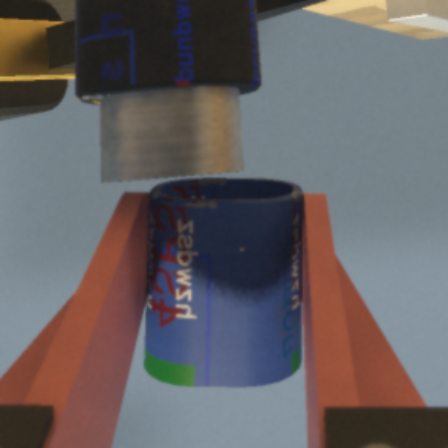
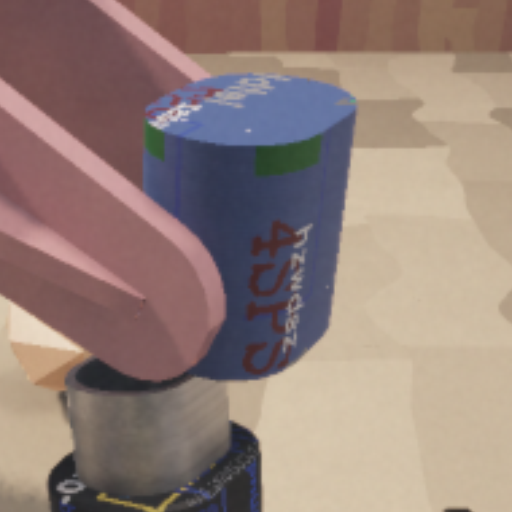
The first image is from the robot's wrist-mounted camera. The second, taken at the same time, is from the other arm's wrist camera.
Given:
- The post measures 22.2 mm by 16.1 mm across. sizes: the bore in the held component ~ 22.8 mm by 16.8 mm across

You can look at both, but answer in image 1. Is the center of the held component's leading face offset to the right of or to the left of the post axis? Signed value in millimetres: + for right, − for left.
9
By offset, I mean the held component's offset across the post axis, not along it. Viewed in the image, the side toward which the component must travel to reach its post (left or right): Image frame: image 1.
Left
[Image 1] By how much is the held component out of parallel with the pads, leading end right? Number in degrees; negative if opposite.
0
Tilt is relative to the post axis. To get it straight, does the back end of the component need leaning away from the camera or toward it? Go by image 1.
Toward the camera
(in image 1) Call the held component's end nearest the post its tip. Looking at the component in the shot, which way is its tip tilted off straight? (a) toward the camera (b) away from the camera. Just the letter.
a
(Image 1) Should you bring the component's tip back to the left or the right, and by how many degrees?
The left, 4°
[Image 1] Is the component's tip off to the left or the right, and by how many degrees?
The right, 4°
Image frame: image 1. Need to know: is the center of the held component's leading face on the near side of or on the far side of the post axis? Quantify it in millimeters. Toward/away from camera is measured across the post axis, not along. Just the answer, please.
far side, 8 mm
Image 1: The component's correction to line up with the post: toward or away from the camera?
Toward
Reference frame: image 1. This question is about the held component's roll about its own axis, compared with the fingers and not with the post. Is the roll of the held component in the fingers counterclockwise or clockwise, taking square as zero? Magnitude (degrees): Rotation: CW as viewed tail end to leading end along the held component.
0°
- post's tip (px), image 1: [173, 177]
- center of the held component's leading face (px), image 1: [227, 188]
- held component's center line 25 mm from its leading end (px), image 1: [224, 343]
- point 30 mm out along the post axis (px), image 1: [181, 391]
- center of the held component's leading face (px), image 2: [236, 330]
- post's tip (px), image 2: [146, 362]
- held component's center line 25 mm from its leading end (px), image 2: [250, 126]
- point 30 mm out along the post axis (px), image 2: [123, 107]
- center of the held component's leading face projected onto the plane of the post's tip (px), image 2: [237, 349]
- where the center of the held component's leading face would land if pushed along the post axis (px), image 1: [226, 172]
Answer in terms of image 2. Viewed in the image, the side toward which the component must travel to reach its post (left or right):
Left
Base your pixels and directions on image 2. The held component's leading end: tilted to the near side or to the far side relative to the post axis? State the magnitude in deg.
far side, 10°
